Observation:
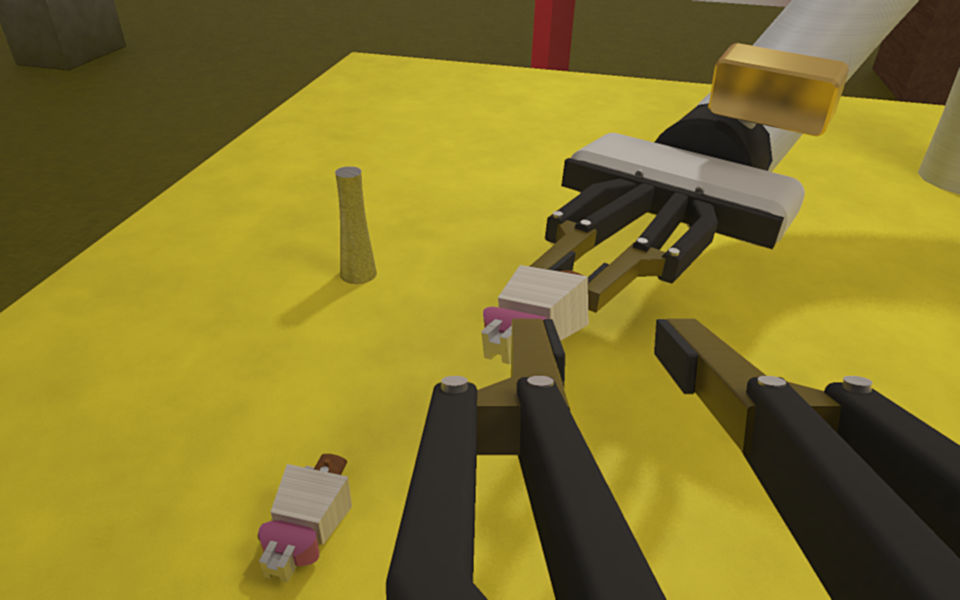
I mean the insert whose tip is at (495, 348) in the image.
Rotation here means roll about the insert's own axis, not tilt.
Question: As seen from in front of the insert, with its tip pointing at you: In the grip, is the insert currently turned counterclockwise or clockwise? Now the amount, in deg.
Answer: Counterclockwise, 10.3 degrees
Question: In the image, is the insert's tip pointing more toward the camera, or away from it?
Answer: Toward
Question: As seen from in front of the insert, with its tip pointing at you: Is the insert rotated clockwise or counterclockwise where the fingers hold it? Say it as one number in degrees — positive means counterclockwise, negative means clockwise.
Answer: 10.3
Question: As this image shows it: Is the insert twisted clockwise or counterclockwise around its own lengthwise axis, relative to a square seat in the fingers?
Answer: Counterclockwise
